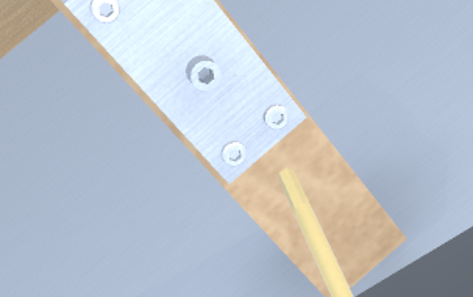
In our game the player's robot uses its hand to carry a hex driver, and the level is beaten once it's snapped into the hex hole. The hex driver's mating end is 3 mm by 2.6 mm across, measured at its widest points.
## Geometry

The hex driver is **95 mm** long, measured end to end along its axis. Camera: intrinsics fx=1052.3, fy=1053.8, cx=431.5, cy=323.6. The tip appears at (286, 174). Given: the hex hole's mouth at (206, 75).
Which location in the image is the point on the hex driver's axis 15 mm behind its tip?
(311, 229)

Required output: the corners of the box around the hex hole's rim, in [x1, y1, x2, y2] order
[197, 67, 214, 84]

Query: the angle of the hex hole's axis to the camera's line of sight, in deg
23 degrees

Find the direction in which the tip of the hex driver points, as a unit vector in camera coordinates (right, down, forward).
[-0.36, -0.68, 0.64]

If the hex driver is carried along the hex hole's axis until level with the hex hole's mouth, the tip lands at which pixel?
(189, 67)

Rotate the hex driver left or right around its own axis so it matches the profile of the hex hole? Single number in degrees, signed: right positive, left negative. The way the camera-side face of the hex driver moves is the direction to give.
-4

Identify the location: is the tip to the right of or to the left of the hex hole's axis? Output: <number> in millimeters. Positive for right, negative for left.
-3.3

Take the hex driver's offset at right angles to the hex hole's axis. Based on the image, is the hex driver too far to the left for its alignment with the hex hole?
Yes

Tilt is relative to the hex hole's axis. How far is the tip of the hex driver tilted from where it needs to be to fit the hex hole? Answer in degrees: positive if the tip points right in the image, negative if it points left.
+5°

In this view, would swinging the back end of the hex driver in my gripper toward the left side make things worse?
Yes

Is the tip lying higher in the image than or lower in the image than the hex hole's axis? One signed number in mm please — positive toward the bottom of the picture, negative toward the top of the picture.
-2.4

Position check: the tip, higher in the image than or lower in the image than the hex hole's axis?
higher

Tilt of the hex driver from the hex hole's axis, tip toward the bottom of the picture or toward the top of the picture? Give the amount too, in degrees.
up, 13 degrees

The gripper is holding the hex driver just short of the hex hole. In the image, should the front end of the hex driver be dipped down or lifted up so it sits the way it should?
down

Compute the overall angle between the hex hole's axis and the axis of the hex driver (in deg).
14 degrees
